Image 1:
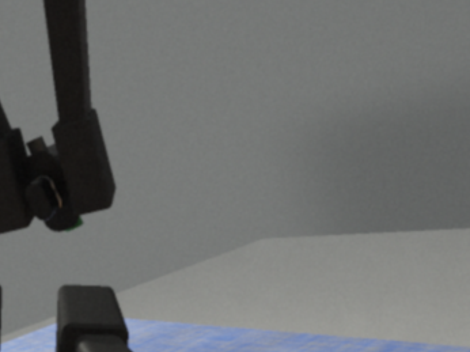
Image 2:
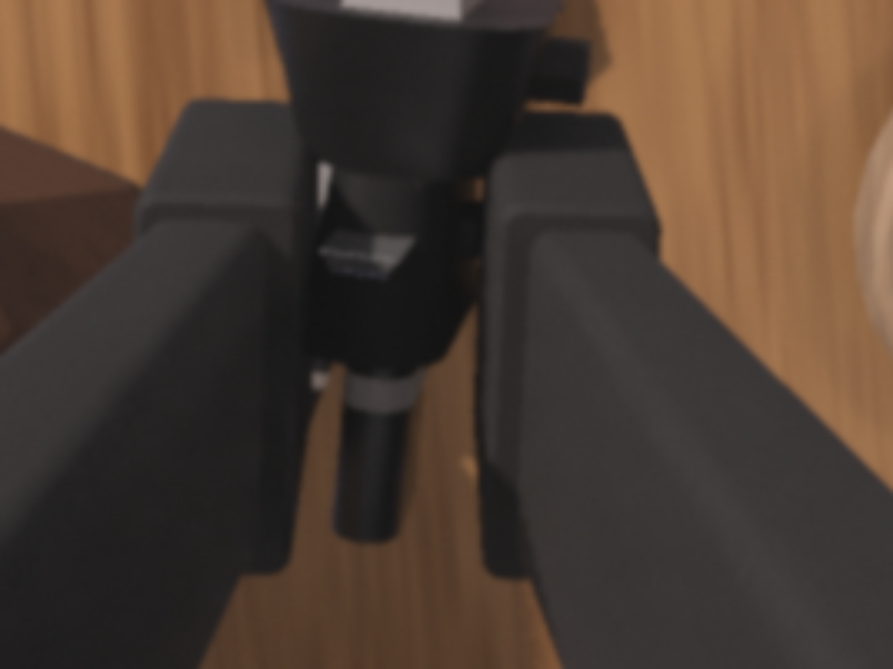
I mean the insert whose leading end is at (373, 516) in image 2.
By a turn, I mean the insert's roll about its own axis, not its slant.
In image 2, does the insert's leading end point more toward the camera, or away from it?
away
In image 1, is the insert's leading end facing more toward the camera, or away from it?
toward
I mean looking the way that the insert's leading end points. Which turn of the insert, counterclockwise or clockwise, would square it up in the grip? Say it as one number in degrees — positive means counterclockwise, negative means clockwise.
+10
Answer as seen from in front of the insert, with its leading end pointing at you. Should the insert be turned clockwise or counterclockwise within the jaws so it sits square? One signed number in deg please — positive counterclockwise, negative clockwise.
-10
